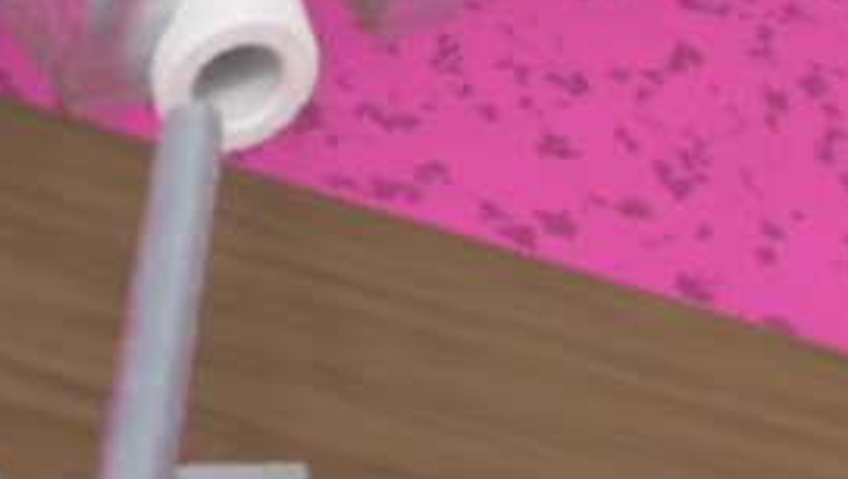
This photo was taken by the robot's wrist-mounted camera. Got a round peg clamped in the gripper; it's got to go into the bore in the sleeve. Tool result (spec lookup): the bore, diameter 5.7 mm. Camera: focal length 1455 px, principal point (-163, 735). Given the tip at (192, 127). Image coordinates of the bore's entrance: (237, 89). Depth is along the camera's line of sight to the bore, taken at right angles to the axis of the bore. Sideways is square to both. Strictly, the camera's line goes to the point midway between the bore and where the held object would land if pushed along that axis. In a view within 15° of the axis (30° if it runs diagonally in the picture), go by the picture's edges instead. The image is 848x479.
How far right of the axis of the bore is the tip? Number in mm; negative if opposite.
-3.3
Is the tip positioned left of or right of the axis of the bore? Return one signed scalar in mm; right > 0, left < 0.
-3.3
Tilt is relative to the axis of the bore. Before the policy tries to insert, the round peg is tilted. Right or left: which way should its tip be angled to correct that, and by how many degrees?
Left, 12 degrees
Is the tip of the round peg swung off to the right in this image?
Yes.
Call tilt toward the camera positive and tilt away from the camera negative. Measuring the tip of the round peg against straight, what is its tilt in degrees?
-14°
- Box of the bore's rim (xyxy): [192, 49, 283, 127]
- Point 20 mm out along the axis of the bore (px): (303, 316)
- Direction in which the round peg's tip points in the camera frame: [0.23, -0.78, 0.58]
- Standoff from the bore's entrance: 3.3 mm
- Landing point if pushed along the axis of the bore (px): (183, 93)
